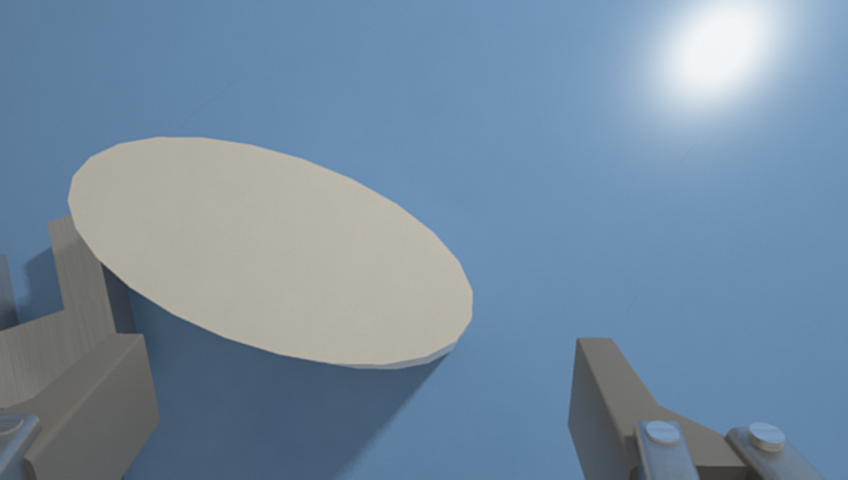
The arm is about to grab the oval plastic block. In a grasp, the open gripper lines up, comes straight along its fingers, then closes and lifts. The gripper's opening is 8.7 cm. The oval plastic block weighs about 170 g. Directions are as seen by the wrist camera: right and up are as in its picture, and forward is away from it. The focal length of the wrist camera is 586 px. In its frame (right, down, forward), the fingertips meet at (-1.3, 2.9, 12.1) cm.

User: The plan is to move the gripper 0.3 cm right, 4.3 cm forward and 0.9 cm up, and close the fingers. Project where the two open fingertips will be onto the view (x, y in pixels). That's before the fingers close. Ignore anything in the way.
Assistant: (234, 312) and (544, 314)

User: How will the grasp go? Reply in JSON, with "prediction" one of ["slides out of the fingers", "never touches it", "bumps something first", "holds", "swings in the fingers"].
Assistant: {"prediction": "bumps something first"}
